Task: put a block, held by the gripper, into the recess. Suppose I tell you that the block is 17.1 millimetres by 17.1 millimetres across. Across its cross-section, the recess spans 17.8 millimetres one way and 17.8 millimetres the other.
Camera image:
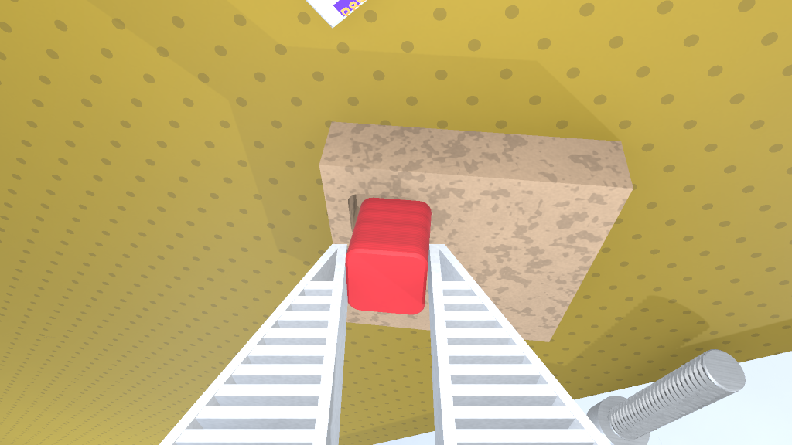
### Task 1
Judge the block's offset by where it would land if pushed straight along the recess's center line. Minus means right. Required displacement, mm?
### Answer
3.1 mm
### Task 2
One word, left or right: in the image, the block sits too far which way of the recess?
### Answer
right
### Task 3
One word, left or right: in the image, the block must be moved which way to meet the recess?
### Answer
left
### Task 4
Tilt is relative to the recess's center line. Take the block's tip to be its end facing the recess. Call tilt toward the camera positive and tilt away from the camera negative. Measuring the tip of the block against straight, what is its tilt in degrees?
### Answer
-18°
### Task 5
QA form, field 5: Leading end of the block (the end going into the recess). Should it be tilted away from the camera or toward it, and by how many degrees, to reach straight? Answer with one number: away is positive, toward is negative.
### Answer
-18°
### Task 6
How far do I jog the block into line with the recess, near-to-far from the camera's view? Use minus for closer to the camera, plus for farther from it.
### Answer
+1.7 mm
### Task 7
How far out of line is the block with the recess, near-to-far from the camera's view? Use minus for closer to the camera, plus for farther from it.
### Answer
-1.7 mm
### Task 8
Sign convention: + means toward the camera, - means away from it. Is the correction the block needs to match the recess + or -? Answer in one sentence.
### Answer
The correction is -.
